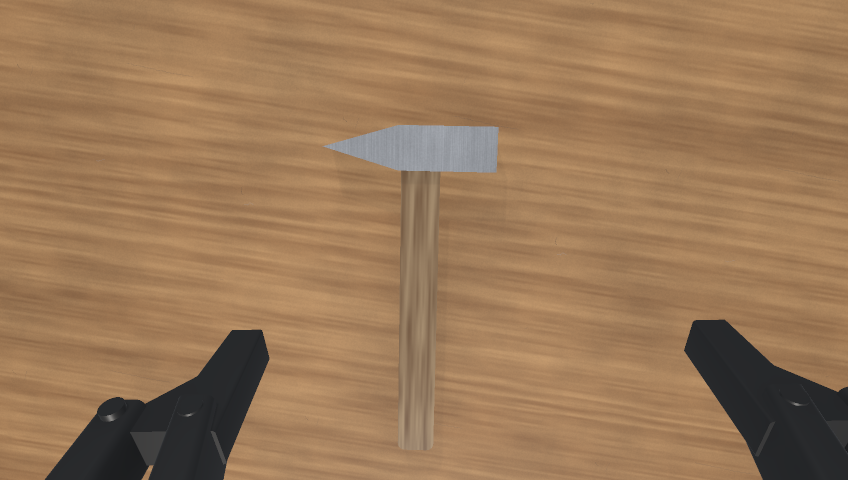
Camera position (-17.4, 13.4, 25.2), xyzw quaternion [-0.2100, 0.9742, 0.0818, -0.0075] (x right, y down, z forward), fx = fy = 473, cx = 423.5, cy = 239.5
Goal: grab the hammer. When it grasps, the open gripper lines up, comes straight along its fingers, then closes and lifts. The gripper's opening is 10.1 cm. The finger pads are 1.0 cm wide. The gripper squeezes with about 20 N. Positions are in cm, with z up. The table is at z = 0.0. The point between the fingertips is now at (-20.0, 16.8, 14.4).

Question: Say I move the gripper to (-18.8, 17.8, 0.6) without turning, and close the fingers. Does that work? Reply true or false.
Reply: true
